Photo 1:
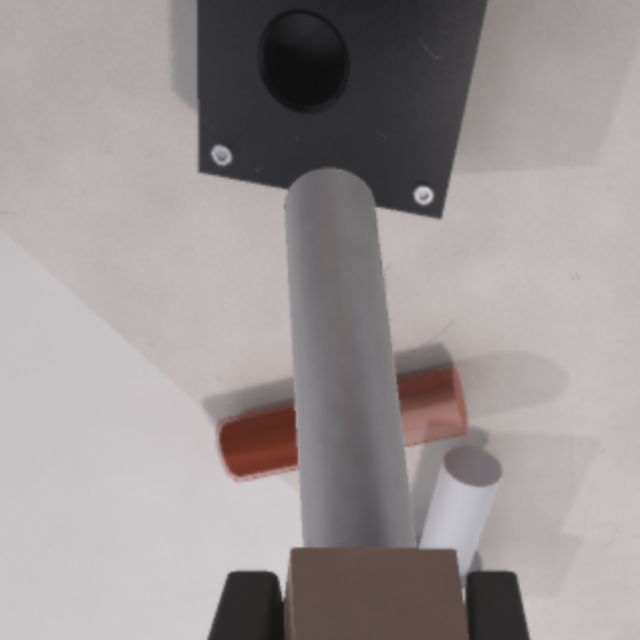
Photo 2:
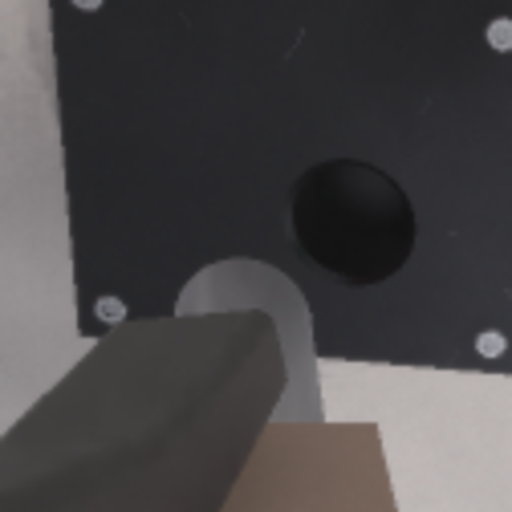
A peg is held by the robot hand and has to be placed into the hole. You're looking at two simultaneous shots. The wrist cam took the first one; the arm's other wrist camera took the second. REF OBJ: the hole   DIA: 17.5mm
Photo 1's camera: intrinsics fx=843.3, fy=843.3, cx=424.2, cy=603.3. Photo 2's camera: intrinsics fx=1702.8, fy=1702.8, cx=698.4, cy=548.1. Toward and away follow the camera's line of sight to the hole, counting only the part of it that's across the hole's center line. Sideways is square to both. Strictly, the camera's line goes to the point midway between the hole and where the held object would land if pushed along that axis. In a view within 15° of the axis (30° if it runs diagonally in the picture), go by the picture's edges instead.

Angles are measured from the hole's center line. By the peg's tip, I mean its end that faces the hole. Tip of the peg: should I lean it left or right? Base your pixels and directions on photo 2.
Right.

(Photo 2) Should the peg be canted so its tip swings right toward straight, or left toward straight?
Right

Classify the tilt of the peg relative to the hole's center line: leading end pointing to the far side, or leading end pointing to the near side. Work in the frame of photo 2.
far side

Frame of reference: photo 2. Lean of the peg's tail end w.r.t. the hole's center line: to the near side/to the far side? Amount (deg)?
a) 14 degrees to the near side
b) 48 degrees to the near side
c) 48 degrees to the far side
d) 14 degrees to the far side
a

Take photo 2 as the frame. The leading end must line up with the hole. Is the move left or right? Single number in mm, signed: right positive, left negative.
5.6

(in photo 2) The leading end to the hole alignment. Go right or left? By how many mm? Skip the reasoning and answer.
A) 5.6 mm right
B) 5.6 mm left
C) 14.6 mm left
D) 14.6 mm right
A

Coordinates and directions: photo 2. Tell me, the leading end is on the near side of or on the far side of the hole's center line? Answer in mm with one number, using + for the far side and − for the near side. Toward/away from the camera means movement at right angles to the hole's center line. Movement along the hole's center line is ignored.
-8.3

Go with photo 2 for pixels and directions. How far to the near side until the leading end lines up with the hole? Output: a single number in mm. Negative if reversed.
-8.3

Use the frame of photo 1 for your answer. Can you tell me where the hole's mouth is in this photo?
(303, 63)

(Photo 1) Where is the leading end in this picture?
(329, 201)

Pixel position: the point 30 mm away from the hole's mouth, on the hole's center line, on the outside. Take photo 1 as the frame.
(289, 119)

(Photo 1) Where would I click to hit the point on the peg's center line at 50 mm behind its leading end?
(351, 446)

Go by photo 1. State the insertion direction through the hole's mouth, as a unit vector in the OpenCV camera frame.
[0.00, -0.76, 0.64]

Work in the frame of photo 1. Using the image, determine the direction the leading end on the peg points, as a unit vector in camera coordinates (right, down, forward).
[-0.11, -0.90, 0.43]

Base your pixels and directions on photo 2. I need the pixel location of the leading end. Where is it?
(243, 320)

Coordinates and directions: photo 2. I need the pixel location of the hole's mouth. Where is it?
(349, 223)

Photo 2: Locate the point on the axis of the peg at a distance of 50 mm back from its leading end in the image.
(242, 456)

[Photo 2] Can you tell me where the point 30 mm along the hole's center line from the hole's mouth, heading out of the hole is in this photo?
(309, 297)

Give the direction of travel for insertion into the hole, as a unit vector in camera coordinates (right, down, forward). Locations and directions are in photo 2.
[0.00, -0.50, 0.87]

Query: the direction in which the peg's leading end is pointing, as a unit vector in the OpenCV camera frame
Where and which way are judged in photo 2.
[-0.24, -0.36, 0.90]

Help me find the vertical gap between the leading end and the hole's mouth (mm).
62.6 mm

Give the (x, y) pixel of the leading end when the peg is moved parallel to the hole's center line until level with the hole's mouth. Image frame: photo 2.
(342, 158)

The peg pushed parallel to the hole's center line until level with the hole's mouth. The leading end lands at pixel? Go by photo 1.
(350, 68)

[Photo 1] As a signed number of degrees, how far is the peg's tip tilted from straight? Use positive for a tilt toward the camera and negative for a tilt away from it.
+12°
